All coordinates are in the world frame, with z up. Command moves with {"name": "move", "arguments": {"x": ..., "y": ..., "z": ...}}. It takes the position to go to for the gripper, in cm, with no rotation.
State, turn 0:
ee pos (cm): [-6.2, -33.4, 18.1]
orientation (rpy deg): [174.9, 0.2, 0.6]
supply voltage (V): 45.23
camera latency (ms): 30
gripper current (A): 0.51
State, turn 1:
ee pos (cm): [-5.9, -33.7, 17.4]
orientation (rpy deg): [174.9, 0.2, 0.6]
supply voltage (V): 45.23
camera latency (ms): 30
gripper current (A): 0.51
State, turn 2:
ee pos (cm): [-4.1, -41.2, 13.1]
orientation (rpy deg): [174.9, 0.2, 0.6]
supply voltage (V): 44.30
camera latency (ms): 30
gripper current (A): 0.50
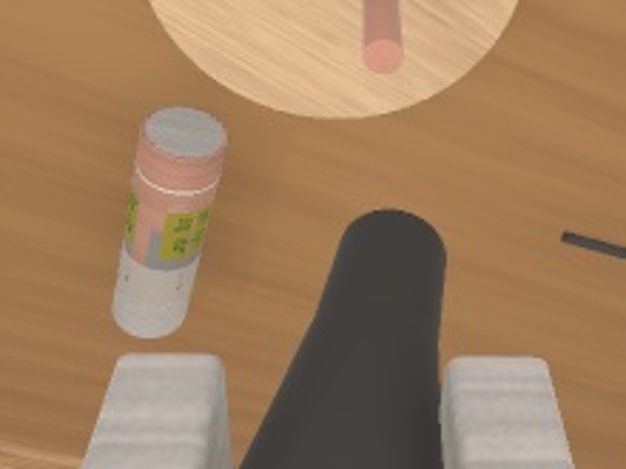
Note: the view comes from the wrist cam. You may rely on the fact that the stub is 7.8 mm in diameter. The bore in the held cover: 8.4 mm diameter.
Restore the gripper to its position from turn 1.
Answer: {"name": "move", "arguments": {"x": -5.9, "y": -33.7, "z": 17.4}}
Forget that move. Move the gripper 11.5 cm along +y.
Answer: {"name": "move", "arguments": {"x": -4.1, "y": -29.7, "z": 13.1}}
